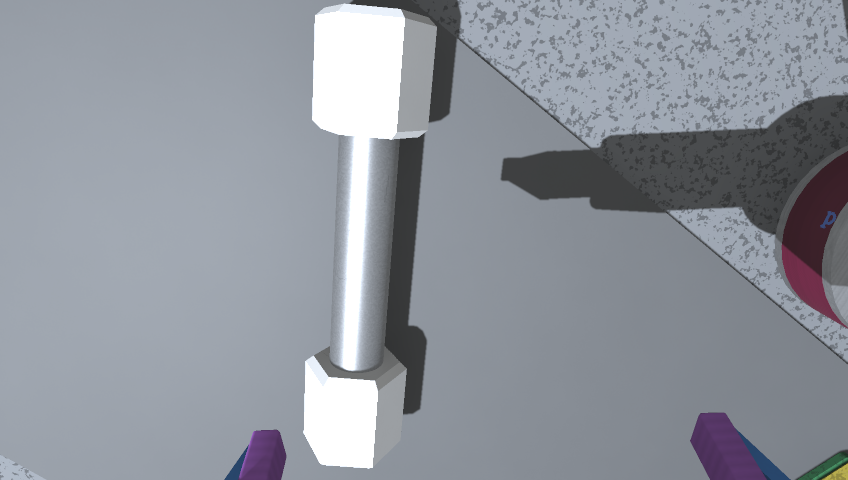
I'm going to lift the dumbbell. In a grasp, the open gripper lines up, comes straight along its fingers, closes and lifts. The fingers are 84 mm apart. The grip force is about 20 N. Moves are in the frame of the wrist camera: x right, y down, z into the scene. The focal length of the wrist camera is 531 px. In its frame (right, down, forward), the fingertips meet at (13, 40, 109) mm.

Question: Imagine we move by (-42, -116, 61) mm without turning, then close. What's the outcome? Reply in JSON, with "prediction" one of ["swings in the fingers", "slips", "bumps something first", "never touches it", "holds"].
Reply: {"prediction": "never touches it"}
